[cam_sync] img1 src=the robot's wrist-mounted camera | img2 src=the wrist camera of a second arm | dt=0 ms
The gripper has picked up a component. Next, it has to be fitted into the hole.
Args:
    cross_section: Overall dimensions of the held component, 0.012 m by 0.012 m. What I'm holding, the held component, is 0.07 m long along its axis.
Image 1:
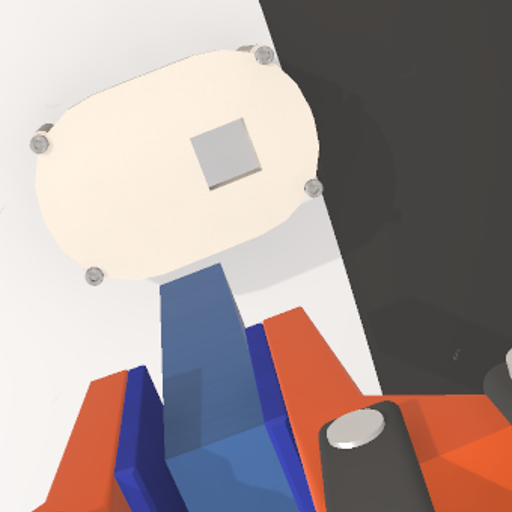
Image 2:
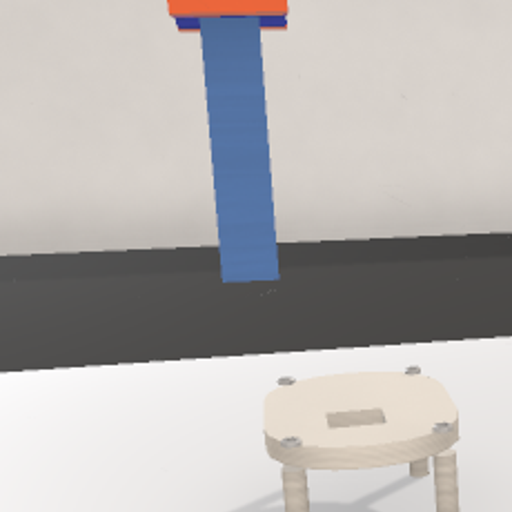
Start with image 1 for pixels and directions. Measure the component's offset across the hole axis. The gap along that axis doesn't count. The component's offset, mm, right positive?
-8.7 mm
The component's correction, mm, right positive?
8.7 mm
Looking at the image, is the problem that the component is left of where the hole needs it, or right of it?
It's left of it.
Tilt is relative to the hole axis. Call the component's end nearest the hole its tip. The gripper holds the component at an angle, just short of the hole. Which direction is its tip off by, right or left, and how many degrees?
Right, 3 degrees
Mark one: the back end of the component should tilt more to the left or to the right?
right
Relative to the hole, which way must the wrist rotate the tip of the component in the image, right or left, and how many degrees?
Left, 3 degrees
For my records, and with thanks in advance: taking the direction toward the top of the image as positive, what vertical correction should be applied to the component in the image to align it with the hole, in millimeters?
+24.5 mm
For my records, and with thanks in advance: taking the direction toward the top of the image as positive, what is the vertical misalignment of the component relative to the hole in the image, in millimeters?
-24.5 mm
